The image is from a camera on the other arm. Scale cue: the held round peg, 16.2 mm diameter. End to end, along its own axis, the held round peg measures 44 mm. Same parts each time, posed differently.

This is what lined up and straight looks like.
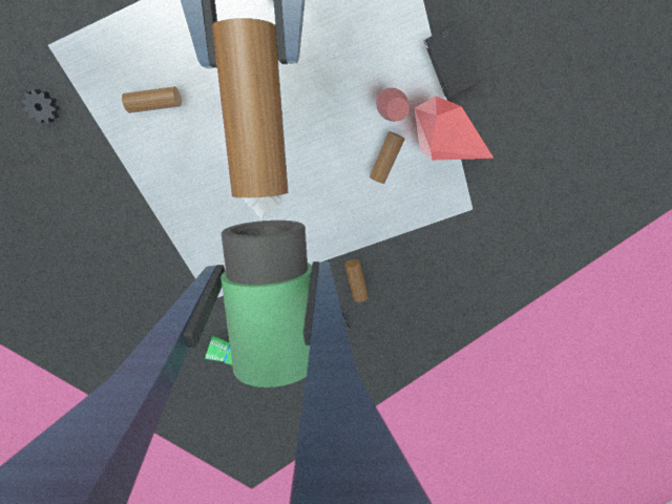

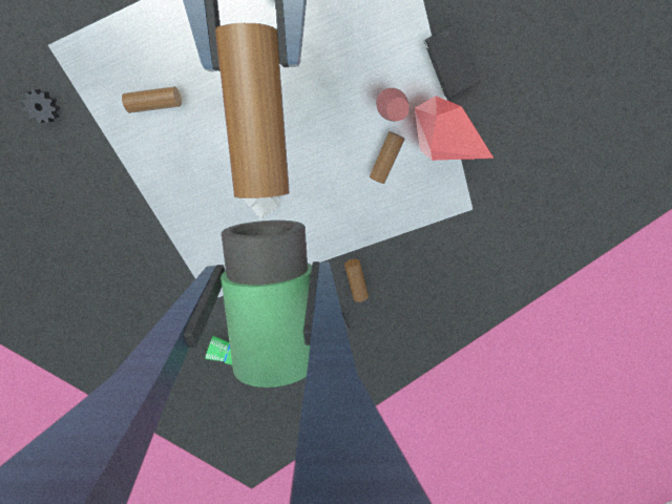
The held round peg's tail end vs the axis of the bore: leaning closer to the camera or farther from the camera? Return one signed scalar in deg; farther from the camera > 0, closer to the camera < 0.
0
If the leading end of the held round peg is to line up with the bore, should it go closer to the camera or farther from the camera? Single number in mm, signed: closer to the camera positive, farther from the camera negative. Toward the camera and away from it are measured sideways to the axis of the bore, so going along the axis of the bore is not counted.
2.1
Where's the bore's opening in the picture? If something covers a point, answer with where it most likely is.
(263, 227)
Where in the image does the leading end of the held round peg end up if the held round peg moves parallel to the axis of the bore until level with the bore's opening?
(265, 226)

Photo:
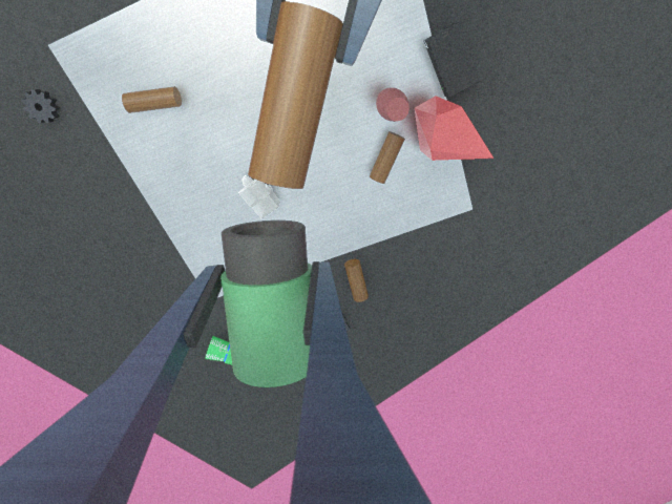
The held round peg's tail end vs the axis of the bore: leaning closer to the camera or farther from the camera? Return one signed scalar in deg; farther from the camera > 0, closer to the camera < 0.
-5
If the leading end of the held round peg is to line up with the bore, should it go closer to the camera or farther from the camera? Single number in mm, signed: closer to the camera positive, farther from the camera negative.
-1.1
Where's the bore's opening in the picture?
(263, 227)
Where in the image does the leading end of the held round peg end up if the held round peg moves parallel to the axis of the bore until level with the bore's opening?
(280, 227)

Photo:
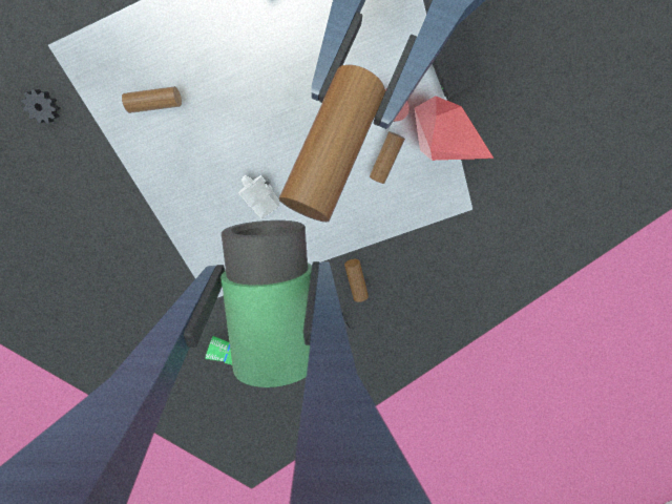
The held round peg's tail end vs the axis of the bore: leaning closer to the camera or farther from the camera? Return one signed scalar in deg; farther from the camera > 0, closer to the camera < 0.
21
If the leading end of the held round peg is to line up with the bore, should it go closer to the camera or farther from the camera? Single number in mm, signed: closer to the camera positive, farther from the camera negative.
-1.9
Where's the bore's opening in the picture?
(263, 227)
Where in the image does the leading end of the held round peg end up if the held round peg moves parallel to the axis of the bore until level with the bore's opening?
(305, 226)

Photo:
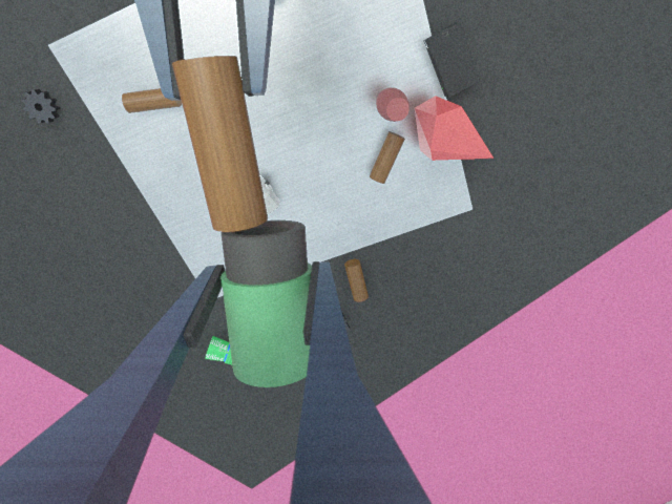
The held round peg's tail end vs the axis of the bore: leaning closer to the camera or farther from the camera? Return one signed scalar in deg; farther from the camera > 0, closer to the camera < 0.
-5
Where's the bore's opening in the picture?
(263, 227)
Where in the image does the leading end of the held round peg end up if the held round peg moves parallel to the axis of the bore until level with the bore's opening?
(241, 228)

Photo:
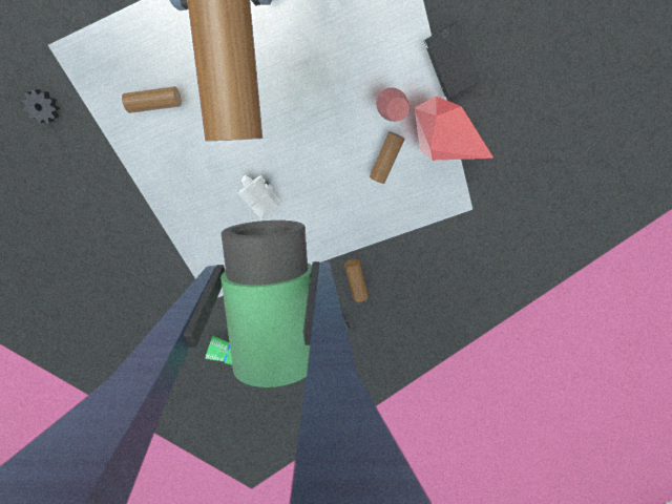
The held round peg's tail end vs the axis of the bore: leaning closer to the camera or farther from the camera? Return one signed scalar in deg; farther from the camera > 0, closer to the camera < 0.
0
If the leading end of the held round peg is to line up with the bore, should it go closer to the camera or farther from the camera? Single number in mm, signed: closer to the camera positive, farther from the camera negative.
4.3
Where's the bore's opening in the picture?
(263, 227)
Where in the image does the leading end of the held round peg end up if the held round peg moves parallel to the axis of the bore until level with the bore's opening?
(243, 226)

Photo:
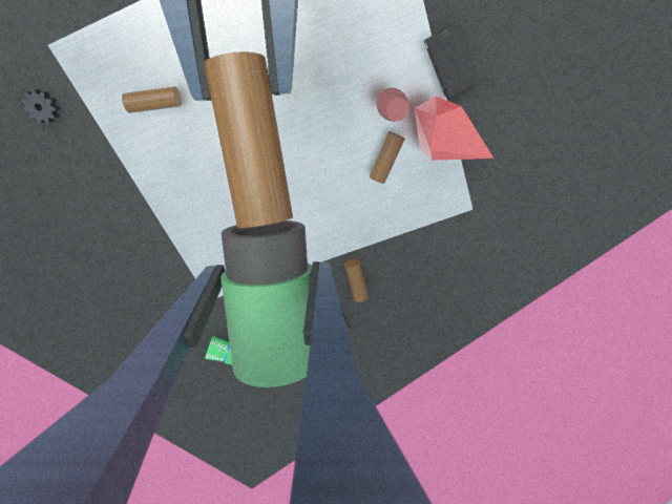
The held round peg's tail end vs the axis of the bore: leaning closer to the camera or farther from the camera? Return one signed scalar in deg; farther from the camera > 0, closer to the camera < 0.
5
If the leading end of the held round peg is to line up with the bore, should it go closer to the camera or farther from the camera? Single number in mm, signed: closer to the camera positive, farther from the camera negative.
-2.9
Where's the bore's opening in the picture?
(263, 227)
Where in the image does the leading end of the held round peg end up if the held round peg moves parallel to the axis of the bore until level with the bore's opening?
(266, 229)

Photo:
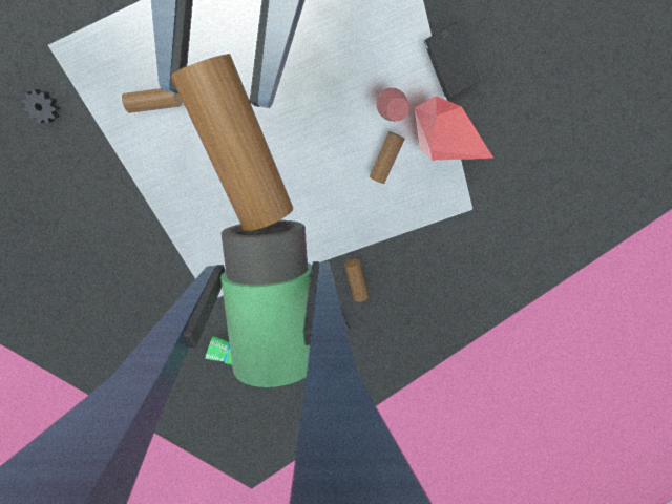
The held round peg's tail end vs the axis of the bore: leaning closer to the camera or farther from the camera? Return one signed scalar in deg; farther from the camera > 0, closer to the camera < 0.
-5
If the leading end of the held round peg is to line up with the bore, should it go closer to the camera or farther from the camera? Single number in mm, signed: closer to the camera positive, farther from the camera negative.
1.0
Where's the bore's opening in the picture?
(263, 227)
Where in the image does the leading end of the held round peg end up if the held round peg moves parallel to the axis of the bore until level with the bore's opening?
(269, 226)
